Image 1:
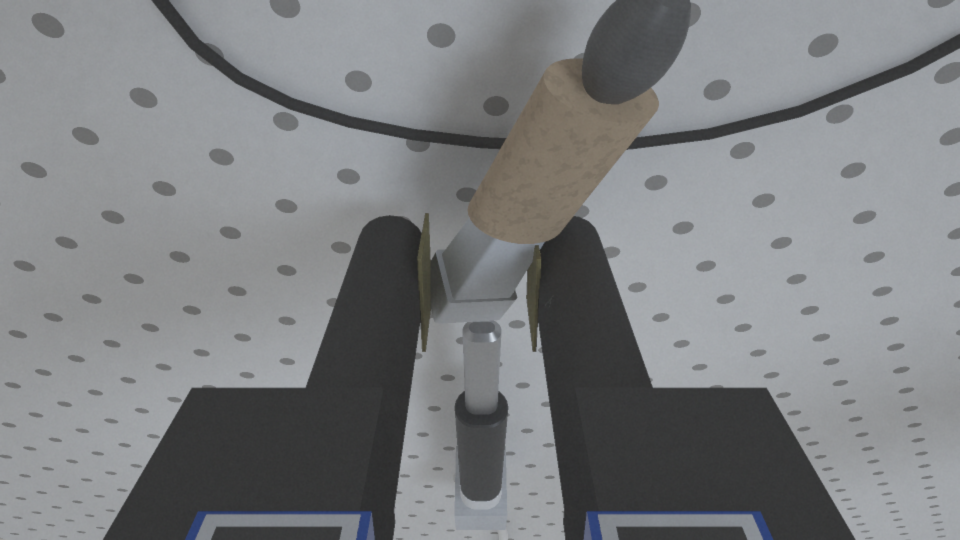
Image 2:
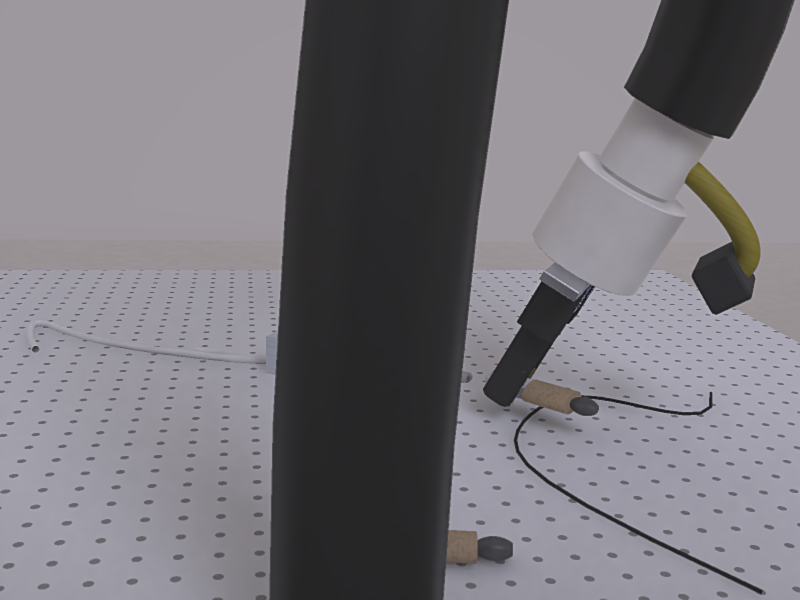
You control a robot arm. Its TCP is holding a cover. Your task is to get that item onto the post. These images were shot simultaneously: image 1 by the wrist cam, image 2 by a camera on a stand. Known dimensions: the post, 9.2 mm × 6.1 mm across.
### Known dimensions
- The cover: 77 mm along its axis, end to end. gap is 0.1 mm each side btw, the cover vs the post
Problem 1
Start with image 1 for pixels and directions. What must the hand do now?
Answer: Swing the cover's tail end 21° left, pivoting on its leading end. Twist it 15° clockwise, as seen from its tail end. Move the cover 4.4 mm right. Then guide it straight on.

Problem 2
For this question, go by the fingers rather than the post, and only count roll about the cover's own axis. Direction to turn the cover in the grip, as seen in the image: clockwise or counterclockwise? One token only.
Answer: clockwise
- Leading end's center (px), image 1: (461, 296)
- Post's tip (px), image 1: (482, 327)
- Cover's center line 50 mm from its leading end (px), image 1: (568, 141)
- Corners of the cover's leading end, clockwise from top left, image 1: (422, 272), (487, 270), (501, 320), (434, 324)
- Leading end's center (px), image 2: (492, 379)
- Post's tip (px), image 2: (471, 378)
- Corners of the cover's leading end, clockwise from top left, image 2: (484, 376), (498, 365), (501, 381), (486, 392)
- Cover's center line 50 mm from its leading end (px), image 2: (557, 398)
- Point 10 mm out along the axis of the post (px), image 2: (485, 380)
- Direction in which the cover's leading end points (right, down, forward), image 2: [-0.73, -0.18, 0.66]
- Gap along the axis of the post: 13.6 mm
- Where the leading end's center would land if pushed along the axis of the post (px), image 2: (473, 375)
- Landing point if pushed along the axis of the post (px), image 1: (463, 328)
